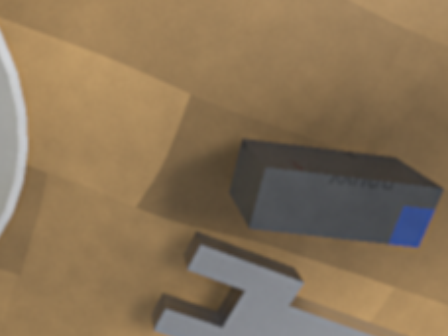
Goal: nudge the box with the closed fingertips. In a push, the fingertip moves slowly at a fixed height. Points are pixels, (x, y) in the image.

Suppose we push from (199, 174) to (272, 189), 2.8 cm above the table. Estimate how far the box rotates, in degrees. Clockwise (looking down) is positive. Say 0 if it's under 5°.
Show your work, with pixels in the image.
In the image, it goes mostly right.
The center of mass is at (326, 190). Projected to the push's height, it's at (337, 201).
The push's line passes through the center of mass.
Pushing right, through the center of mass, slides it with almost no turn.
Answer: 0
